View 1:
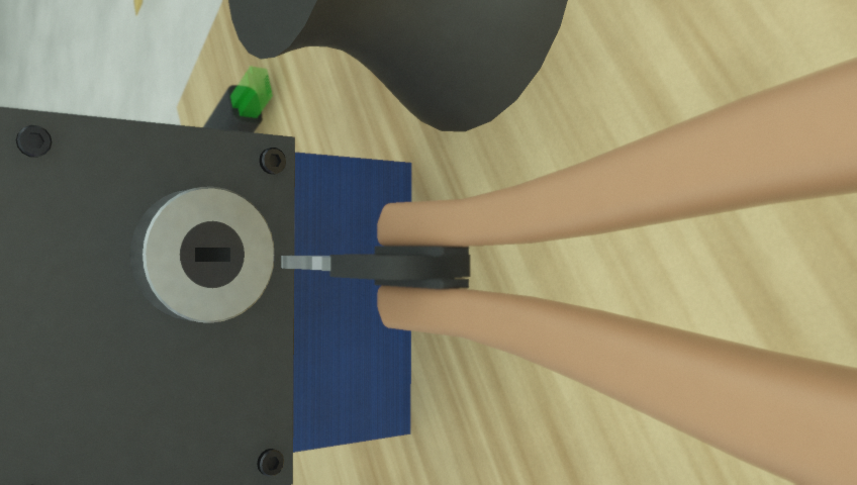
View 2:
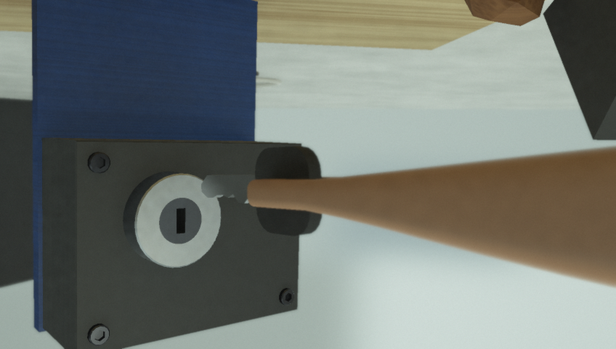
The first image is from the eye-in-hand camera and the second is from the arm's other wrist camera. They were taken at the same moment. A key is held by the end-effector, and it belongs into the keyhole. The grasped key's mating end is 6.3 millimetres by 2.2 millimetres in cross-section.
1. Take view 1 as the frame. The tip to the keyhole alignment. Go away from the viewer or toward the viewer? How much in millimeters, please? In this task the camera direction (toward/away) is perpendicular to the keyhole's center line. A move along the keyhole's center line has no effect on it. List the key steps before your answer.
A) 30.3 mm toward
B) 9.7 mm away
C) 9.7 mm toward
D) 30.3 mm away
View 1: tip at (286, 261), keyhole at (212, 254)
View 2: tip at (205, 187), keyhole at (180, 220)
Let g be the gap along the axis, d the offset away from view 1's camera, and s the offset downward in view 1
s ≈ 1.3 mm
In view 1 it looks 12.8 mm out along the axis: 0.37 g + 0.93 d - 0.01 s = 12.8
In view 2 it looks 3.3 mm out along the axis: 0.48 g - 0.28 d + 0.83 s = 3.3
Solving: g = 10.3 mm, d = 9.7 mm
So: C

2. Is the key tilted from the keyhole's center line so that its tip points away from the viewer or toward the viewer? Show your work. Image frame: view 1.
If it were straight, the key would be seen about 26° from end-on
It's seen about 31° from end-on
Its rear end leans 31 - 26 = 5° away from the viewer, so its tip points toward the viewer
So: Toward

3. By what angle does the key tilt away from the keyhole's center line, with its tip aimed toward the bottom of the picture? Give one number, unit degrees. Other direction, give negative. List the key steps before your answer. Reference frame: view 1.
Tip at (286, 261)
30 mm back along its center line: (388, 265)
If it were straight, that would be at (376, 262)
The difference has a component of 2.9 px toward the bottom of the picture
At about 6.63 px/mm, that's 2.9 / 6.63 = 0.4 mm
Its rear end leans asin(0.4 / 30) = 1° that way, so its tip points toward the top of the picture
So: -1

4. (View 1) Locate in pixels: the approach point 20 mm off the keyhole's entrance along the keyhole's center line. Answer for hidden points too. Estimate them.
(259, 254)

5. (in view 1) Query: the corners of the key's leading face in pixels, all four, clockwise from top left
(281, 255), (290, 255), (290, 267), (281, 267)

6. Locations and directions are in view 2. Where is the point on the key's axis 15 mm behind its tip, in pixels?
(238, 188)

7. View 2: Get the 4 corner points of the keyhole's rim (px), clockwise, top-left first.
(176, 208), (185, 207), (185, 233), (176, 233)

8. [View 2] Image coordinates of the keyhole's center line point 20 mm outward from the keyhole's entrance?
(220, 232)

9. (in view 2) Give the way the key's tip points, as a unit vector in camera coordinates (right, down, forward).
[-0.65, 0.00, 0.76]

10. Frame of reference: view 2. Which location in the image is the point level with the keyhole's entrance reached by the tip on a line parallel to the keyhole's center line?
(185, 184)

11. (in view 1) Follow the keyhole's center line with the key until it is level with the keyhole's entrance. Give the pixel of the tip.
(261, 261)
